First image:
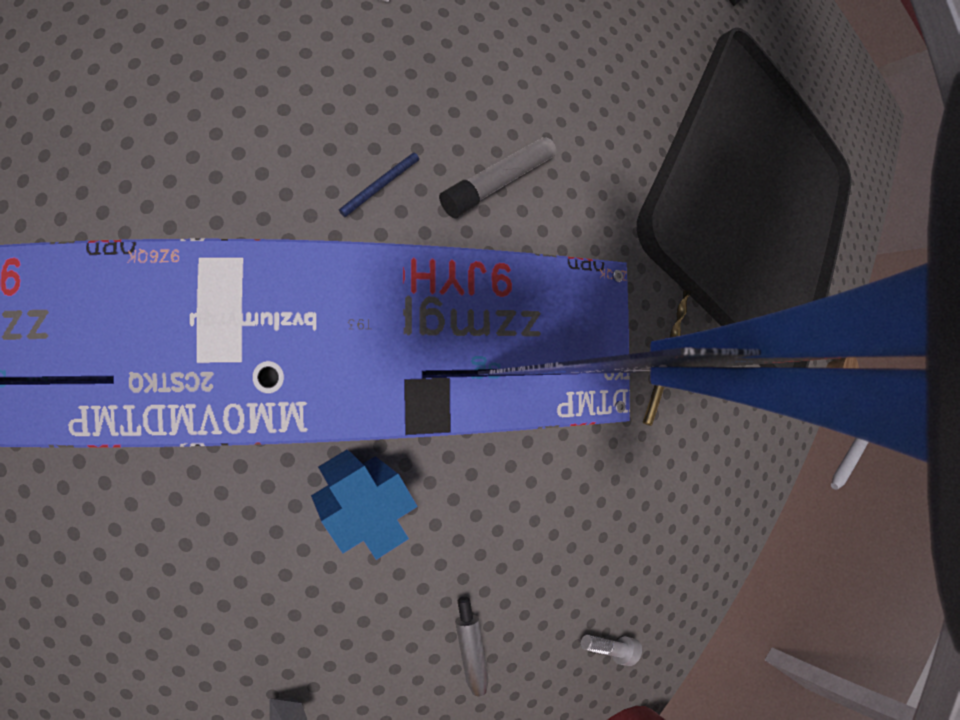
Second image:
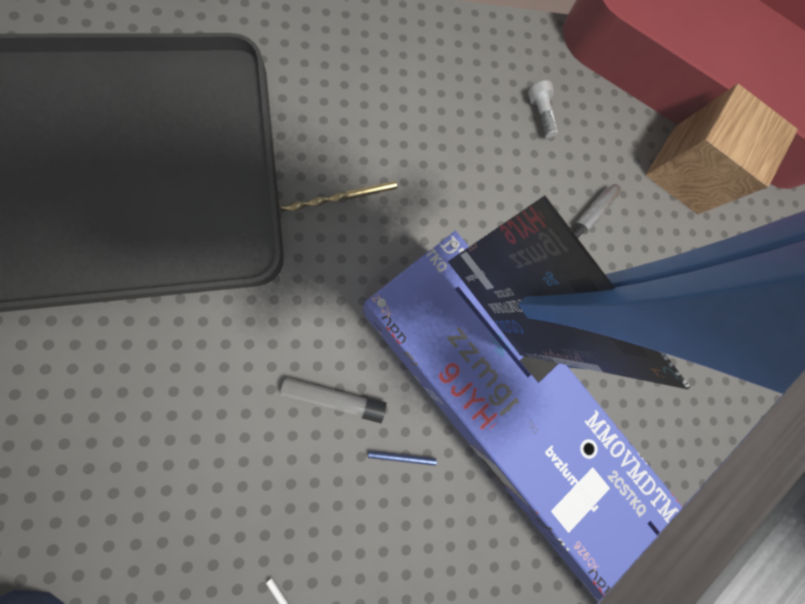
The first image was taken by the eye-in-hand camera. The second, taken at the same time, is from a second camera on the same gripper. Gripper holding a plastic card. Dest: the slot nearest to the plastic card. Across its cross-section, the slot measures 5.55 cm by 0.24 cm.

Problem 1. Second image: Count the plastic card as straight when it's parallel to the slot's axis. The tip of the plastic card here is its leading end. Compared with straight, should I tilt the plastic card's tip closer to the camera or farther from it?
Closer to the camera.
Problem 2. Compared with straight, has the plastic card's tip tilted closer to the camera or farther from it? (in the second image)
Farther from the camera.
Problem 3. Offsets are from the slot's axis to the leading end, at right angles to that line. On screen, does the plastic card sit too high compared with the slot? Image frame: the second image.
Yes
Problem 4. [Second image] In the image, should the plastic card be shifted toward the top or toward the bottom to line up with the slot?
Toward the bottom
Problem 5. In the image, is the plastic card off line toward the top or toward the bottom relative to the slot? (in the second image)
Toward the top
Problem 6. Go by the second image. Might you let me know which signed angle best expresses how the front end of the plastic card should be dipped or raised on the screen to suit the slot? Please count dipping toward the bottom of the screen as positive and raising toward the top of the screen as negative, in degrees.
+4.0°
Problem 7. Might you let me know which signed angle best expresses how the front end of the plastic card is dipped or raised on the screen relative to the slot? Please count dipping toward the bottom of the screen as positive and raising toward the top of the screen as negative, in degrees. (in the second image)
-4.0°
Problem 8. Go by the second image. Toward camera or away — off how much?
6 mm toward the camera.
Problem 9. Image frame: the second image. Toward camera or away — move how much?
6 mm away from the camera.
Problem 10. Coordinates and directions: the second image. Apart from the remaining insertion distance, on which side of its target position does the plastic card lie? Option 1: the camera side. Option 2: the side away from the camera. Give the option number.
1
